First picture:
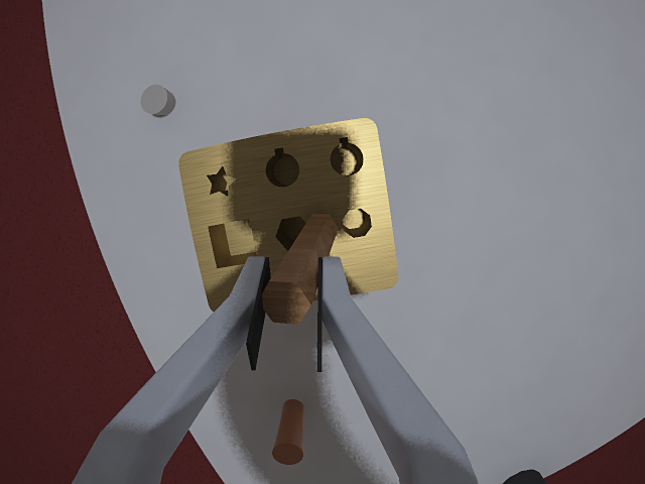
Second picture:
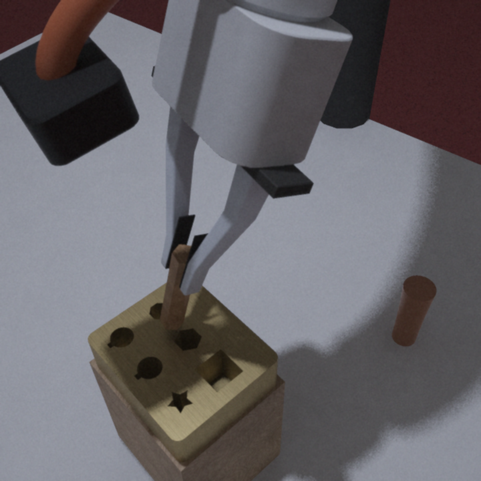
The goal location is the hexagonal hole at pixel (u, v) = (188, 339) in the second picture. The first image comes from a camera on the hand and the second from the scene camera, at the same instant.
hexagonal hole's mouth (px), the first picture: (293, 233)
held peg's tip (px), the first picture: (321, 227)
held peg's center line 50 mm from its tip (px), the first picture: (295, 280)
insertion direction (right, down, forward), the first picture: [0.00, -0.18, 0.98]
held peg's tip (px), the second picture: (171, 320)
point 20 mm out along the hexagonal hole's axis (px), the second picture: (185, 320)
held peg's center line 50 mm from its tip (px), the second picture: (182, 270)
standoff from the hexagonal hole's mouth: 7.6 mm
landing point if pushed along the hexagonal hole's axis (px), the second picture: (173, 327)
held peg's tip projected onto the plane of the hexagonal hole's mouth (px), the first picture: (321, 225)
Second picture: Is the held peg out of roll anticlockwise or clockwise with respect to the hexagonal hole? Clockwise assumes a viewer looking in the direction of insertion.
clockwise
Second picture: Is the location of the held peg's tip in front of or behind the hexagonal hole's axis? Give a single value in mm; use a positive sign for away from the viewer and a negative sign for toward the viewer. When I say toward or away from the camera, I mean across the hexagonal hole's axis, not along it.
10.1
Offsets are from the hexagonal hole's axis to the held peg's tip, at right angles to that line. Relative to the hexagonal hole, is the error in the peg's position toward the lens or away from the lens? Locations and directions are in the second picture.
Away from the lens
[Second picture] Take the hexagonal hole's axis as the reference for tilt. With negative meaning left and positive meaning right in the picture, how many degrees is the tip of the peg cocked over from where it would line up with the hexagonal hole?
-12°
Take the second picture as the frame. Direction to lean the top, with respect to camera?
Away from the camera.
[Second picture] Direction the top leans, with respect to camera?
Toward the camera.
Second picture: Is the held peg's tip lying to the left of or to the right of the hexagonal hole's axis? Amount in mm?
left, 7.7 mm
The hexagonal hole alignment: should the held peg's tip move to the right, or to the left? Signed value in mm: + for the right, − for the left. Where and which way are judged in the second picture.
7.7
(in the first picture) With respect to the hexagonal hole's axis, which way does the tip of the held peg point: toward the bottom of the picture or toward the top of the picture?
up
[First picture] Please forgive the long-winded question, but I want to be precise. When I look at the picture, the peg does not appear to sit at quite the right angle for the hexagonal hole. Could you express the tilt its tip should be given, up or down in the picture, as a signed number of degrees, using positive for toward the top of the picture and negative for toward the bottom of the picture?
-10°
